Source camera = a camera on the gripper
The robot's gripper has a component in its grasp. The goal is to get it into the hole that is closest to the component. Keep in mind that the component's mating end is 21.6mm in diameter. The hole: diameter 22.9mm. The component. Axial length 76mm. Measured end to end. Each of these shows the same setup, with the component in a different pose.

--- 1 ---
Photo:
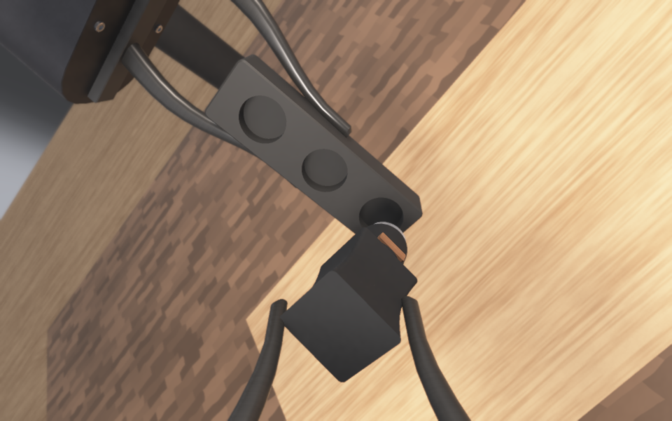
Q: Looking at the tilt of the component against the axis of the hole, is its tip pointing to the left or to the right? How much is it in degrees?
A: 11.8 degrees right

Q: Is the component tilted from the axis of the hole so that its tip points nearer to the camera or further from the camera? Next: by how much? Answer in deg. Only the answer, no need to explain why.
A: 10.5 degrees further

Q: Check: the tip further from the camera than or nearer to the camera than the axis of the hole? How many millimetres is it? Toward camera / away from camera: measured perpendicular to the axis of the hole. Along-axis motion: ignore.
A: 6 mm further

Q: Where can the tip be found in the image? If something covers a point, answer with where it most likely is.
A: (384, 242)

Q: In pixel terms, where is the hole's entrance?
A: (381, 217)

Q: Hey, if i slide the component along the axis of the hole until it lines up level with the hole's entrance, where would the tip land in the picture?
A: (384, 227)

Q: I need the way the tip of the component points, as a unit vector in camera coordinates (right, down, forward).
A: [0.31, -0.30, 0.90]

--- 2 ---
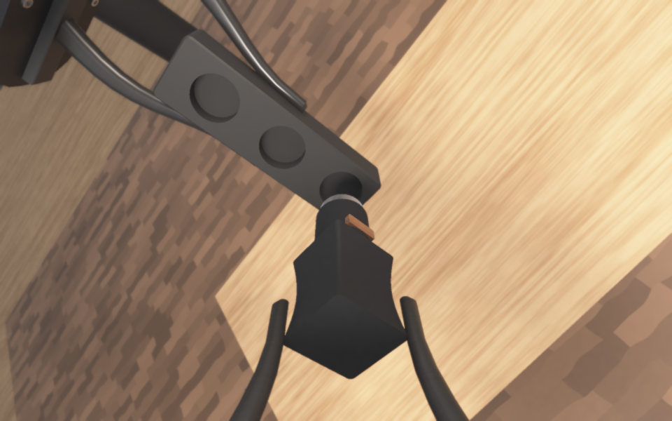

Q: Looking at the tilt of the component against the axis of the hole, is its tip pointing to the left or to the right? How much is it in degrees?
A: 0.0 degrees

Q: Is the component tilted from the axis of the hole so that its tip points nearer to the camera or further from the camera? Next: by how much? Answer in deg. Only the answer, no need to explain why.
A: 0.0 degrees

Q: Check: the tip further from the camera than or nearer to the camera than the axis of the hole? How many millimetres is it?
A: 0 mm

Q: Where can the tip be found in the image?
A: (341, 212)

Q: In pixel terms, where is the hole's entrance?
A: (341, 191)

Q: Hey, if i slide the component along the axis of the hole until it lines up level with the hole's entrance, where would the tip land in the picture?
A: (341, 191)

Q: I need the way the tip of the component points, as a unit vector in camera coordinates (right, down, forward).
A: [0.00, -0.54, 0.84]
